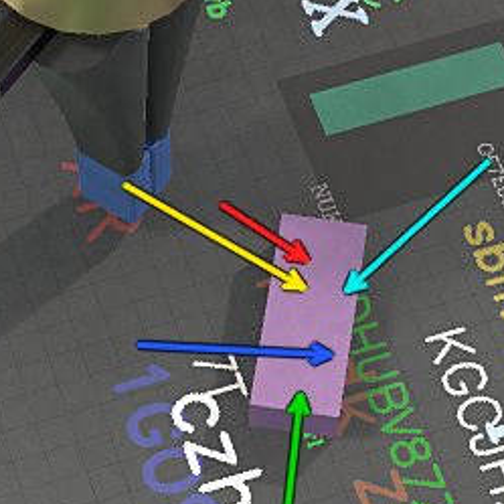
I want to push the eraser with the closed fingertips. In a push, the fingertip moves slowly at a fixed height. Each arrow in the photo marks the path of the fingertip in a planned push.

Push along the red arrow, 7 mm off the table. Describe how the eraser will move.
It slides, and turns clockwise by about 25° (seen from above).
